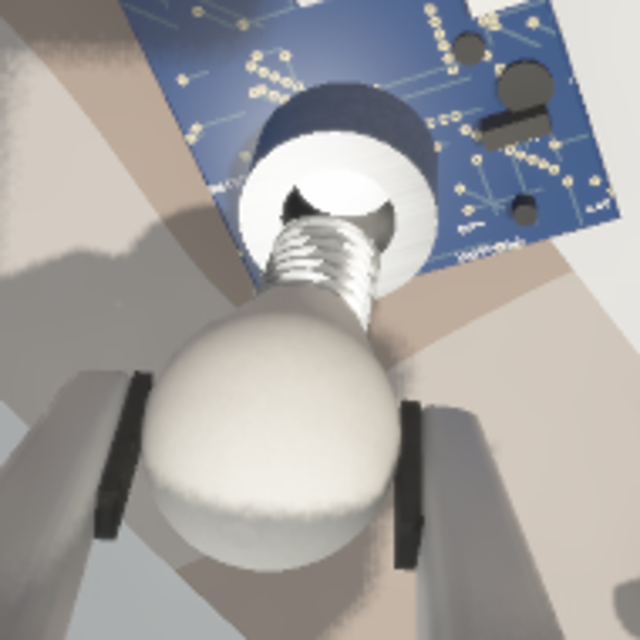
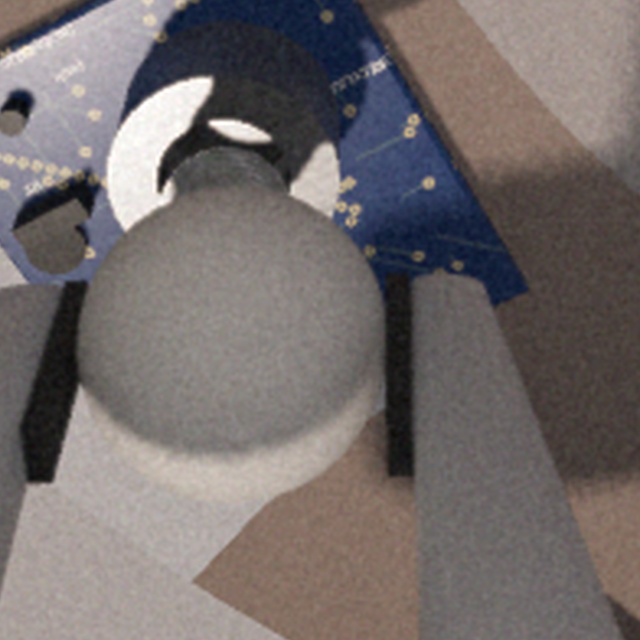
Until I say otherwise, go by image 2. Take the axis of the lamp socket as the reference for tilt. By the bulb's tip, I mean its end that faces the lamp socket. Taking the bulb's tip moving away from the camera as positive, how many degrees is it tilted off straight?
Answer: 7.9°
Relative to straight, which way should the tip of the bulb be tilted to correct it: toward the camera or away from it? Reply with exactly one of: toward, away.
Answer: toward
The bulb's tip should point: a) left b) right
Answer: b
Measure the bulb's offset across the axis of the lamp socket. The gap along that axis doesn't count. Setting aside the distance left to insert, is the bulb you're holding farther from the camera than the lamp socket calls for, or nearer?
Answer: Nearer
